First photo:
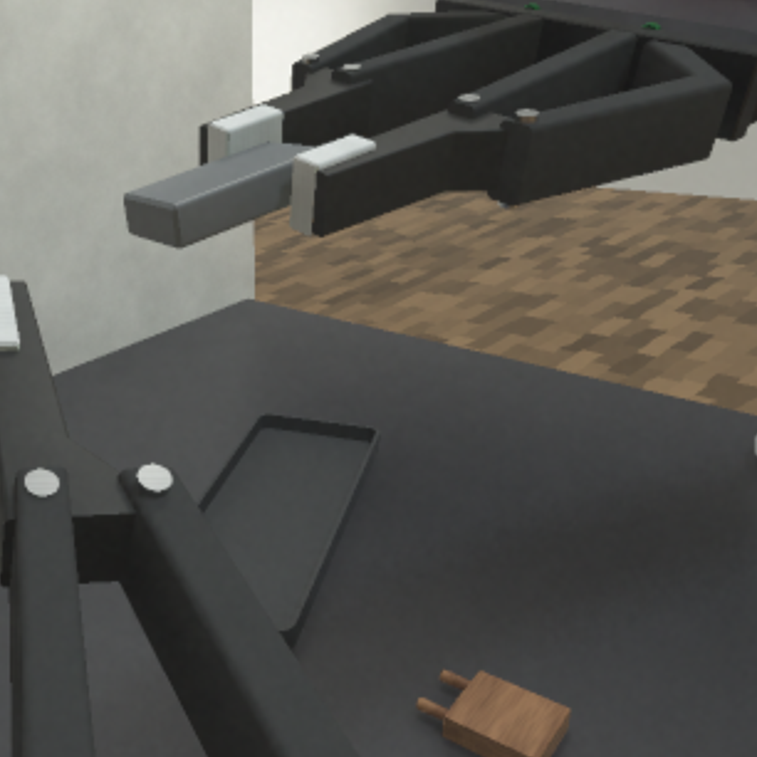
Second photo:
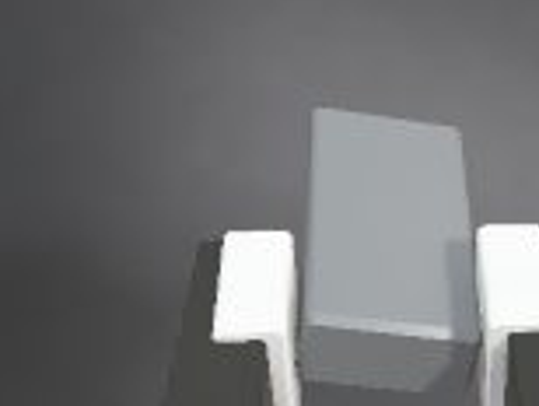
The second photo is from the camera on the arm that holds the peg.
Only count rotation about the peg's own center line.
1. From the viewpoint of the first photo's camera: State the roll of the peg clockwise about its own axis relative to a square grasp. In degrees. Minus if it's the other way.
-11
